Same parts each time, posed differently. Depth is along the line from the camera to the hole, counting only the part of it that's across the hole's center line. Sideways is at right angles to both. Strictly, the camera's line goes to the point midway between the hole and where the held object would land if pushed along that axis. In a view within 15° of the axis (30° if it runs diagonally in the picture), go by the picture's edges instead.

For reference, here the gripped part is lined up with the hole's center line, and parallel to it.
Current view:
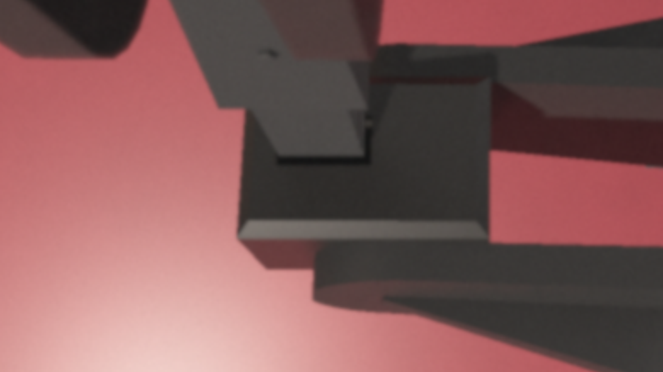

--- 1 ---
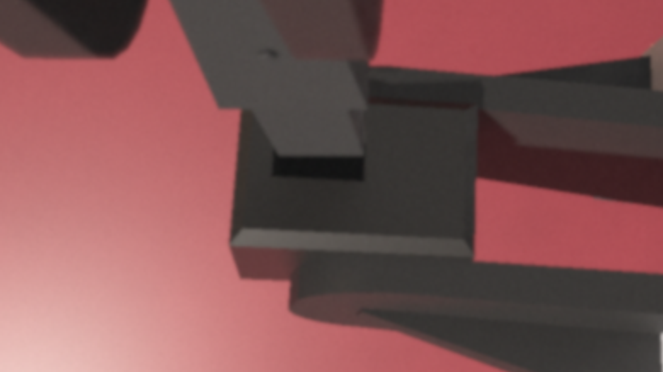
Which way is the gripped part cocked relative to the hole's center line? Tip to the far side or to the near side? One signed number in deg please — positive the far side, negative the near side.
1
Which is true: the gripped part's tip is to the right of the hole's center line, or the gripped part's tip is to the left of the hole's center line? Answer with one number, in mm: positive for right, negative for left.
0
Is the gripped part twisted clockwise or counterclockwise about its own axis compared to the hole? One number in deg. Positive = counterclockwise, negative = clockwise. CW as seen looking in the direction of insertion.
1
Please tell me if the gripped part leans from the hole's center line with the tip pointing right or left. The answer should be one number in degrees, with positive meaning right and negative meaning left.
8

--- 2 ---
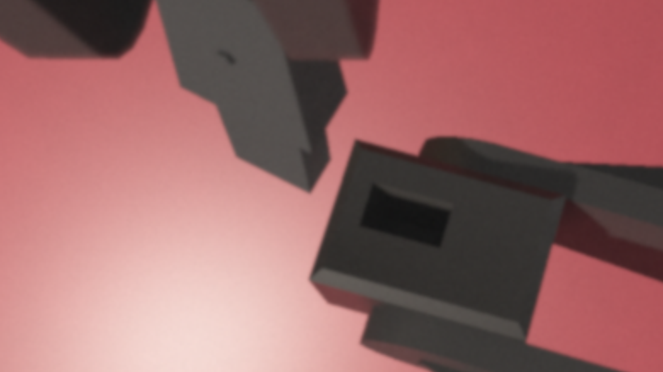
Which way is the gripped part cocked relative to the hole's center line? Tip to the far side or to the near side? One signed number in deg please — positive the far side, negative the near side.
-2
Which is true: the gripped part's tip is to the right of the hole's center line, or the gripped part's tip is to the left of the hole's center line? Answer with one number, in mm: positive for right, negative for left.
-10
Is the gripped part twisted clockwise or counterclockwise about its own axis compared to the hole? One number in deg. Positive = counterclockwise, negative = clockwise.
-11
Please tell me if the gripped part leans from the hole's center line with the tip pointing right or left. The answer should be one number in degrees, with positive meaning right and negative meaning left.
-5

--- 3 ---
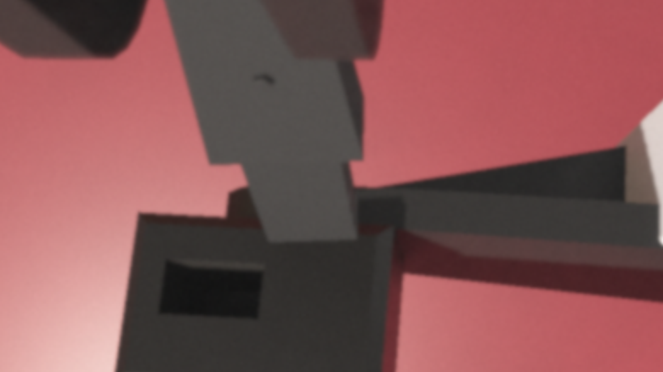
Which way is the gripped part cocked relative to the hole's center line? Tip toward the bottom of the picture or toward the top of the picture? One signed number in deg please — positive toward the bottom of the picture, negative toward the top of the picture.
14
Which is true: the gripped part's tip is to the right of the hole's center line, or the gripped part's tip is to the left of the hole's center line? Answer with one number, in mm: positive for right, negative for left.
10
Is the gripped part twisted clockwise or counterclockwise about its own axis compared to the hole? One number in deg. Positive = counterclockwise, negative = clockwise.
5
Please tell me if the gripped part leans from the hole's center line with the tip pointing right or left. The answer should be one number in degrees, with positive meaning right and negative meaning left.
0

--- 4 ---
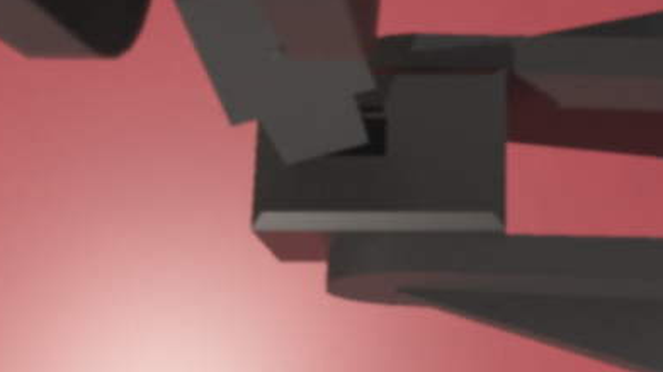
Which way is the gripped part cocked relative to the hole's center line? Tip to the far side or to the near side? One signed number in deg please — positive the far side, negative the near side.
0
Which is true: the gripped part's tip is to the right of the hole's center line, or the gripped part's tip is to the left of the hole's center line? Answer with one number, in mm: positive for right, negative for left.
-2
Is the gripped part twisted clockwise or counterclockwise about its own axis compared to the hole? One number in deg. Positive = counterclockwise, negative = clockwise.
16
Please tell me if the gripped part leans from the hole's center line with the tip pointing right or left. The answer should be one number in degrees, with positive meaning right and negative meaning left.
0

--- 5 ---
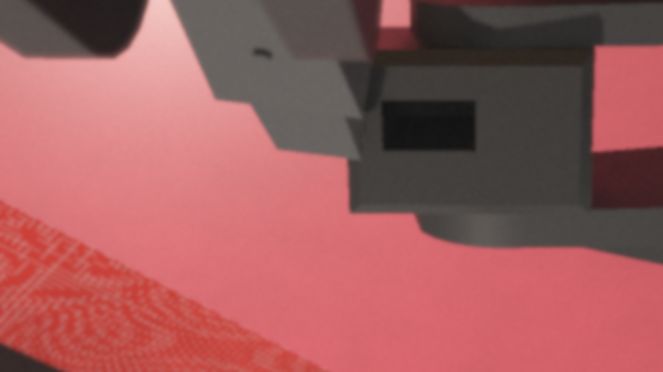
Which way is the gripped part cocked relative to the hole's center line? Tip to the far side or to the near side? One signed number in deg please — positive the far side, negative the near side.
30
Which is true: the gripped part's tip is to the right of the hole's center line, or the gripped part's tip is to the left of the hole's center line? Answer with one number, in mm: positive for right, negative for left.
-10
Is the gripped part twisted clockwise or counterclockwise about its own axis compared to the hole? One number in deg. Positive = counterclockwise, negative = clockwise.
-7

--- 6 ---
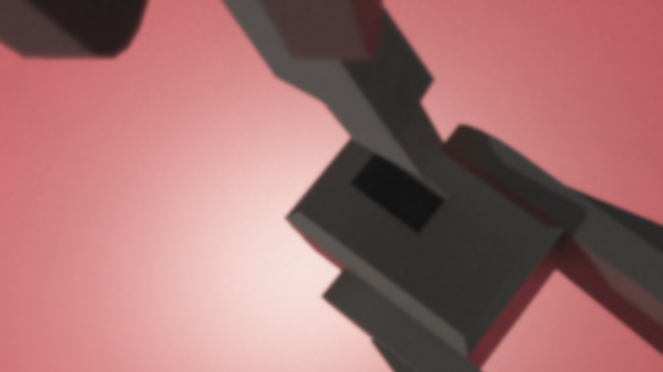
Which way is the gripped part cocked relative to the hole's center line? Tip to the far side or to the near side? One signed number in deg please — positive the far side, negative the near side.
-3
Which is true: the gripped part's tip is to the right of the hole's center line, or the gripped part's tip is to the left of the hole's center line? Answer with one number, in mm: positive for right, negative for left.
2
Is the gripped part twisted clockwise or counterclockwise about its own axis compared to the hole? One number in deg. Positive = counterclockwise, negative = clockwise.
6
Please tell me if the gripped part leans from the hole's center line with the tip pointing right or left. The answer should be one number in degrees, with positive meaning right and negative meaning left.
5

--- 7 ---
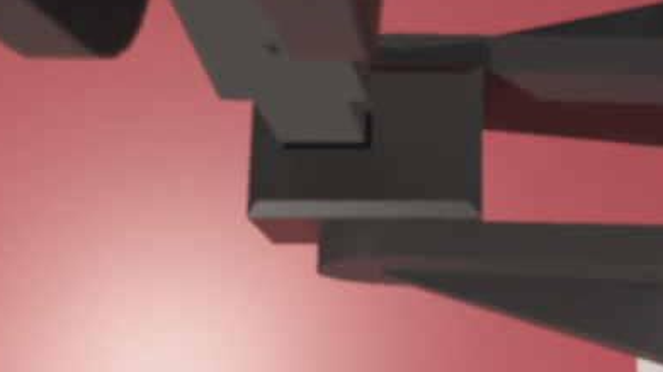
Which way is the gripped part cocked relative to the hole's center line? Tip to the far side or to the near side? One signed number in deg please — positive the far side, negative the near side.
0
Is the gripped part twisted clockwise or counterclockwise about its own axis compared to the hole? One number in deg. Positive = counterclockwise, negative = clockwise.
0
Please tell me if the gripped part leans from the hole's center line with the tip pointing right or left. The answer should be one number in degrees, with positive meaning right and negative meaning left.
0
